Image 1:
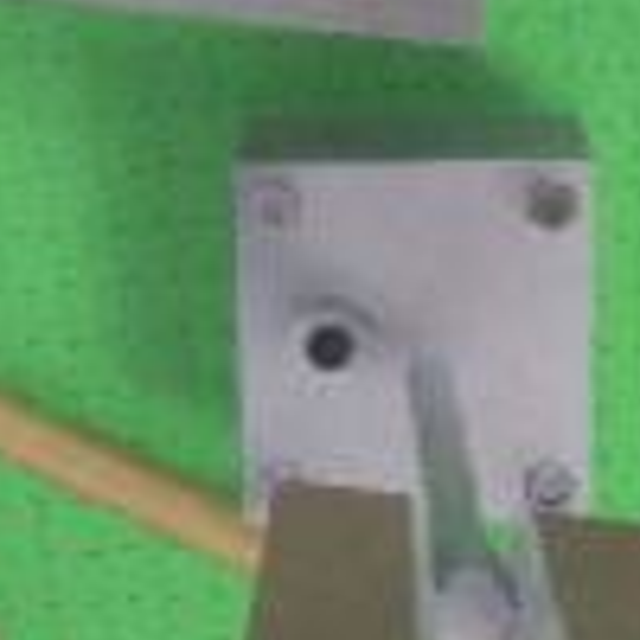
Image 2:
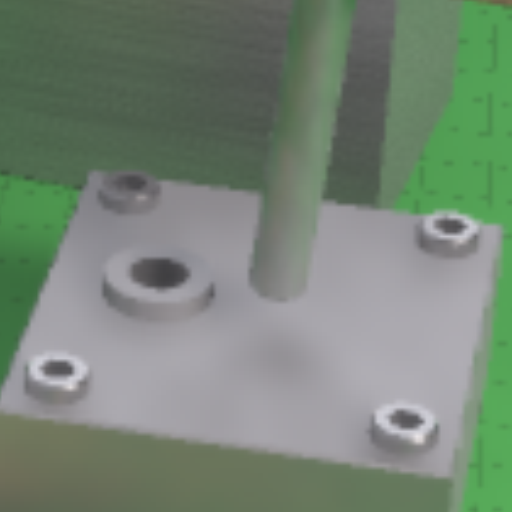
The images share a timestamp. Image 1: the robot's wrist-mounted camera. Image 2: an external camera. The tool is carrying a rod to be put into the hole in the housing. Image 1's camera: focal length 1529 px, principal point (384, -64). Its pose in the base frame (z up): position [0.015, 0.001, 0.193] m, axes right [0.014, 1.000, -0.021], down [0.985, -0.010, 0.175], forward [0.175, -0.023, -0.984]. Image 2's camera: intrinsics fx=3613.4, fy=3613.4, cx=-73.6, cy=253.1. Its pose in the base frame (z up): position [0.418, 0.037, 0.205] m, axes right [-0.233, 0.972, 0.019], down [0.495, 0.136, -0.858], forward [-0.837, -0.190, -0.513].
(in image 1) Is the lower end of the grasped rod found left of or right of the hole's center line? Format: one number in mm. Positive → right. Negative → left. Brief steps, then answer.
Tip at (429, 376), hole at (329, 348)
Gap along the axis ≈ 1.9 mm
Pushed straight in, it lands at (429, 370)
Its miss has a component of 100.9 px right
Scale that way ≈ 7.9 px/mm
Offset = 100.9 / 7.9 = 12.8 mm
=> +12.8
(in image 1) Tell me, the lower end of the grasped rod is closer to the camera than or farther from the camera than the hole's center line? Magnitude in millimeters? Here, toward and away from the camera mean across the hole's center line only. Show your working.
Image 1: tip at (429, 376), hole at (329, 348)
Image 2: tip at (276, 289), hole at (159, 273)
Let g be the gap along the axis, d the offset away from image 1's camera, and s the offset to the right in image 1
s ≈ 12.8 mm
In image 1 it looks 1.9 mm out along the axis: 0.43 g + 0.9 d - 0.07 s = 1.9
In image 2 it looks -0.9 mm out along the axis: 0.86 g - 0.5 d - 0.11 s = -0.9
Solving: g = 1.9 mm, d = 2.2 mm
=> 2.2 mm farther
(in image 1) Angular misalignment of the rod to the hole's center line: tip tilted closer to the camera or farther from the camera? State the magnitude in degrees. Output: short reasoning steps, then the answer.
If it were straight, the rod would be seen about 26° from end-on
It's seen about 27° from end-on
Its tail end leans 27 - 26 = 1° farther from the camera, so its tip points closer to the camera
=> 1° closer
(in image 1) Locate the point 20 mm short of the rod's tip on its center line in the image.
(444, 460)
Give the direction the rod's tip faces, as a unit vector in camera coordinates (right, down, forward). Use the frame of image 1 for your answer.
[-0.05, -0.19, 0.98]
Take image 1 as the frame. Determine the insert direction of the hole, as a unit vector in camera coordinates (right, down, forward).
[0.02, -0.18, 0.98]
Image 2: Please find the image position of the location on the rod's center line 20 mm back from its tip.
(304, 120)
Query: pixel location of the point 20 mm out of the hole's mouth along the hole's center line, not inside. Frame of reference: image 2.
(169, 103)
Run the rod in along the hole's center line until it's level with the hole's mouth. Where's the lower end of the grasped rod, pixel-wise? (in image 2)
(275, 304)
